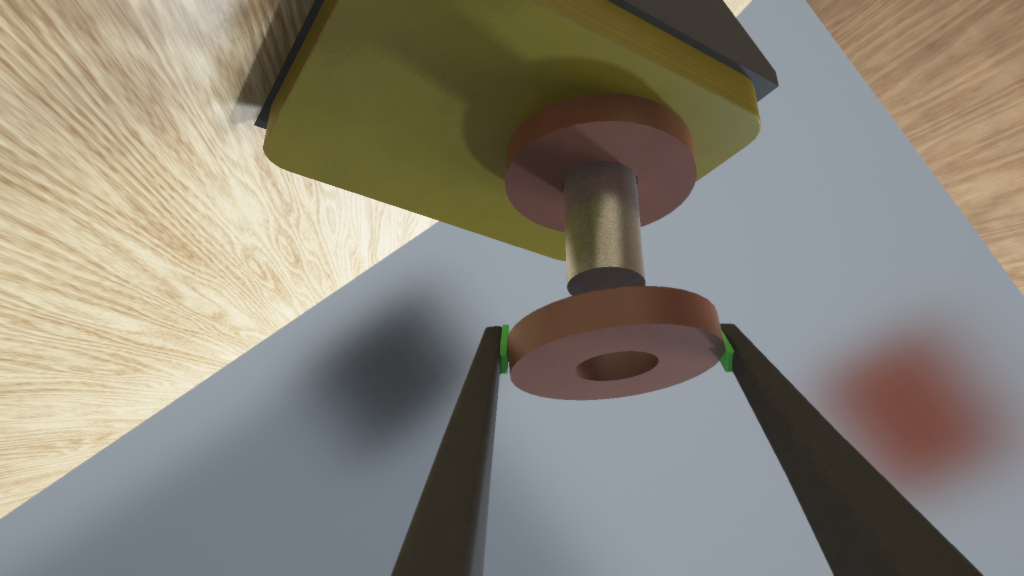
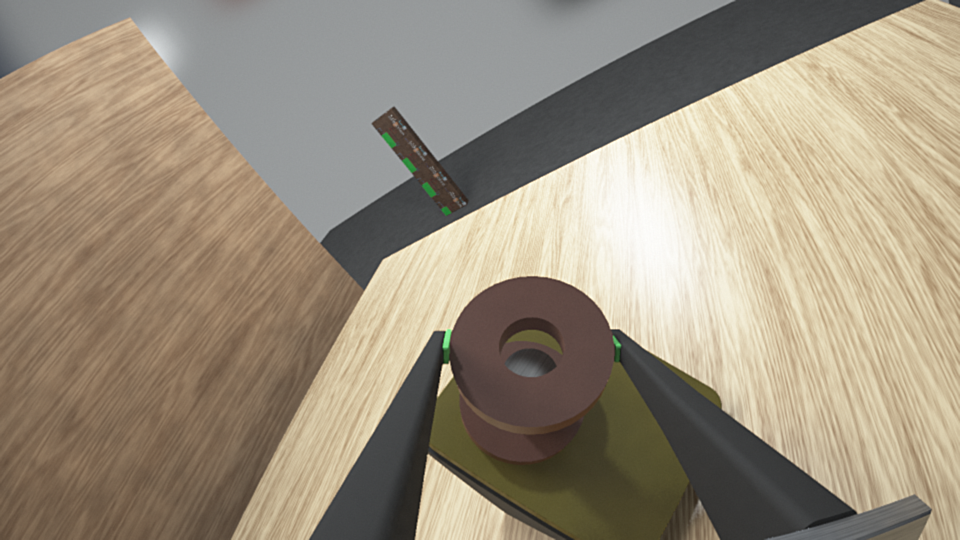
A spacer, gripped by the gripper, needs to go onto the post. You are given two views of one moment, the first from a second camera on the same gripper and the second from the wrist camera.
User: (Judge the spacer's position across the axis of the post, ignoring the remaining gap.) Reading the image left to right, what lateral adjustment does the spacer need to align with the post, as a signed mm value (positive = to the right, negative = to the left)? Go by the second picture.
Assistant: +1.2 mm
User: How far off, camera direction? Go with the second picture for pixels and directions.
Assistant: 1.5 mm too far from the camera.
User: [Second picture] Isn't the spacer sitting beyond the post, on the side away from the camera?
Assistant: Yes
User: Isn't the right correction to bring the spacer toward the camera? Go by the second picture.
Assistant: Yes
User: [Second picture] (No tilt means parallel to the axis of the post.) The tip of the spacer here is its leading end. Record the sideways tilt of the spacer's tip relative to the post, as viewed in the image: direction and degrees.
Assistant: Right, 5.6°
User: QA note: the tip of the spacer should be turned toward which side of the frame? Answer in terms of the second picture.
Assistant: Left
